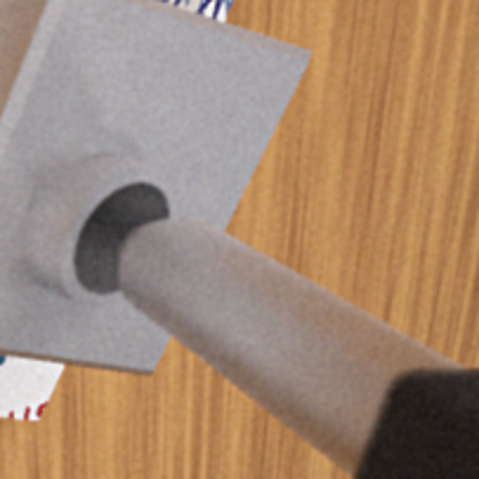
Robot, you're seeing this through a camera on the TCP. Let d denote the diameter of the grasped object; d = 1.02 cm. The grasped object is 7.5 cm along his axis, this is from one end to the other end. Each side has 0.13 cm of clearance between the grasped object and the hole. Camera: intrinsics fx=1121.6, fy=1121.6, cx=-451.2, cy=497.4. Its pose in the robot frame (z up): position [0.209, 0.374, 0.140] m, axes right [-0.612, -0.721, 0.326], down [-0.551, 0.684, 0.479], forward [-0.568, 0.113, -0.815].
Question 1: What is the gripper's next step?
Swing the grasped object's tail end 6 degrees up in the image and 18 degrees away from the camera, pivoting on its tip. Shift the grasped object 3 mm away from the camera. Then push it straight in.
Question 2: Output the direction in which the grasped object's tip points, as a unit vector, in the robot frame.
[-0.22, -0.24, -0.94]
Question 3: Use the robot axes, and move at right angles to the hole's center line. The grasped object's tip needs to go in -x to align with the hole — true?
Yes
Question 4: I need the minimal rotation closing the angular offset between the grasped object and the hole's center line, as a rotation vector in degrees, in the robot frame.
[14, -13, 0]
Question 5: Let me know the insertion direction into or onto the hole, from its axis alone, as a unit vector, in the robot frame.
[0.00, 0.00, -1.00]
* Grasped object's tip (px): (143, 247)
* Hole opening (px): (122, 239)
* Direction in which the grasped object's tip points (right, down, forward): [0.00, -0.50, 0.87]
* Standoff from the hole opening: 5 mm
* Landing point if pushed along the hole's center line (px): (105, 233)
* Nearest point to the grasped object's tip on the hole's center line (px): (159, 254)
